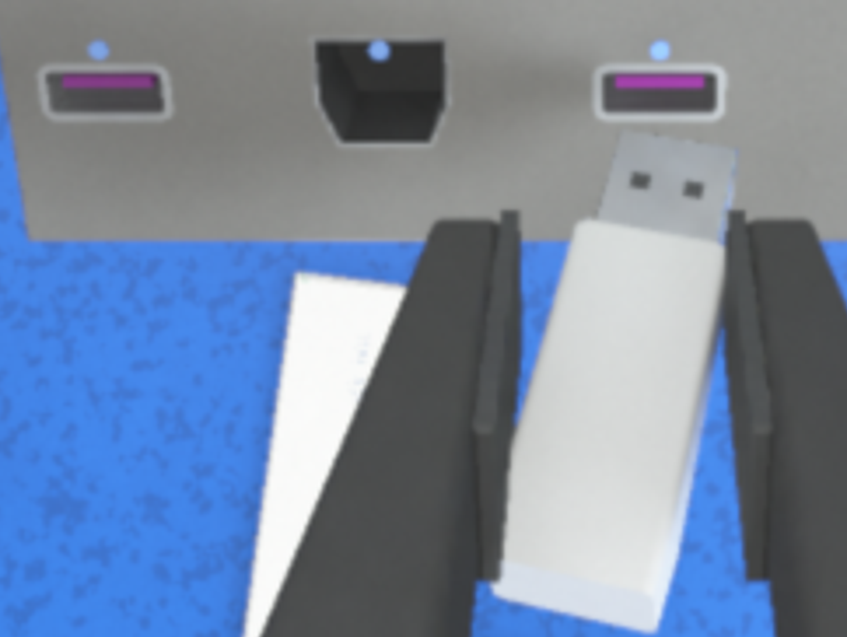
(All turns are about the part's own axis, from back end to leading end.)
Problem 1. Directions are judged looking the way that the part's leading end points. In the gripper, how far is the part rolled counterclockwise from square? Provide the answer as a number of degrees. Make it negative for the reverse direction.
2.8
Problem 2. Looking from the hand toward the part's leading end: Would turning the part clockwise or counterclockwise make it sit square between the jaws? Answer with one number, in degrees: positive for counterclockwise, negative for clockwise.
-2.8
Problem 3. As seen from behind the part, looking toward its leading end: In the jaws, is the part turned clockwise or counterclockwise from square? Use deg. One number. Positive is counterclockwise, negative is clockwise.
2.8
